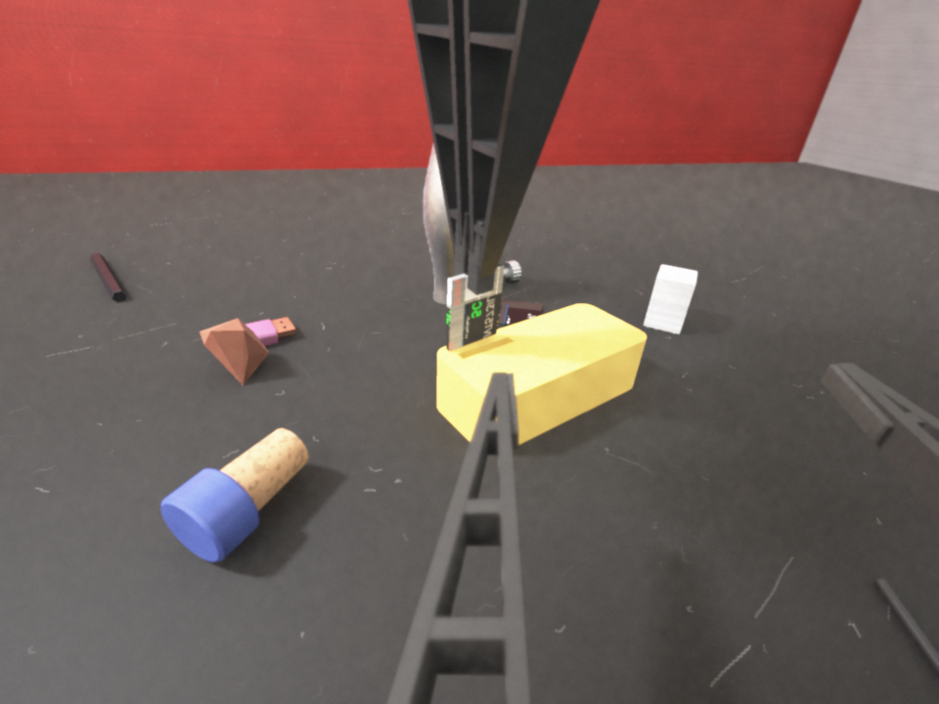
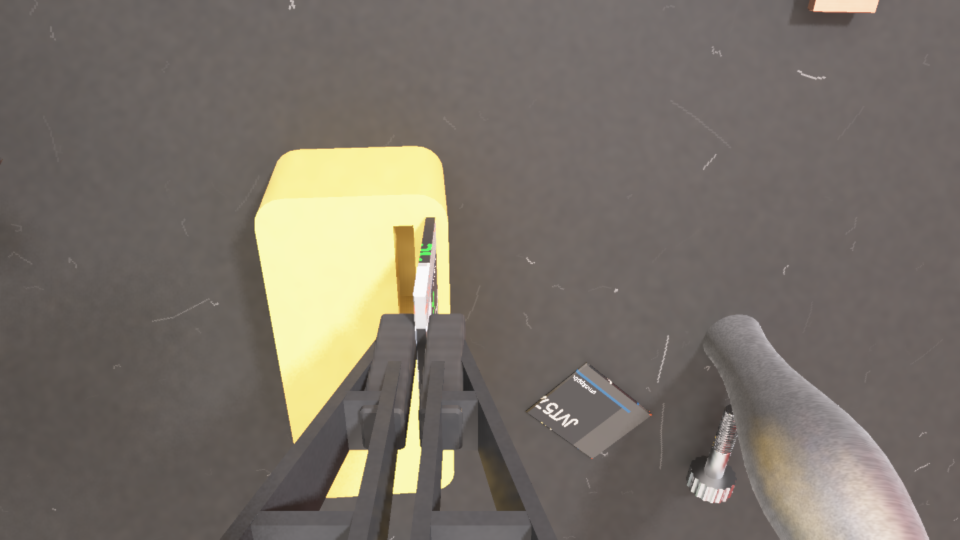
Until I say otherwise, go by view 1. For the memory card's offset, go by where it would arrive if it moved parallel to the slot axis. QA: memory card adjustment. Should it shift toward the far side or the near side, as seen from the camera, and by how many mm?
Near side, 3 mm
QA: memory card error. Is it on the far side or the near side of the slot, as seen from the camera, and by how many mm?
Far side, 3 mm
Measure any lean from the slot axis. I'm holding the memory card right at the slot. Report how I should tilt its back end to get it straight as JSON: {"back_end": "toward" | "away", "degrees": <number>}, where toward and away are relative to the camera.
{"back_end": "away", "degrees": 5}
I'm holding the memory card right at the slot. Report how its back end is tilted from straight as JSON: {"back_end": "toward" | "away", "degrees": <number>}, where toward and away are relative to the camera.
{"back_end": "toward", "degrees": 5}
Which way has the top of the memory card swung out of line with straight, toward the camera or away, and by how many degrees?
Toward the camera, 5°
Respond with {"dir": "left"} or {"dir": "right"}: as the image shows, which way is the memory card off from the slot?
{"dir": "left"}
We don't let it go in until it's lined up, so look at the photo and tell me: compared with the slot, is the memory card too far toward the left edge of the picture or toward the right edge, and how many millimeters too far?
Toward the left edge, 6 mm
